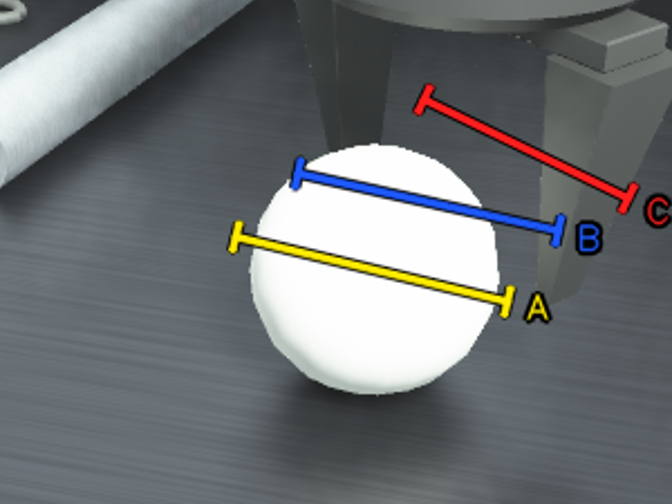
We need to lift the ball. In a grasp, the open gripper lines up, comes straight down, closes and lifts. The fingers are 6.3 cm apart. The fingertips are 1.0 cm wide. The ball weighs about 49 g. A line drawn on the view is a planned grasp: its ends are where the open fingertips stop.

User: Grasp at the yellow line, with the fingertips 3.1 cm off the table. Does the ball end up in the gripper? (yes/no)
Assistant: yes
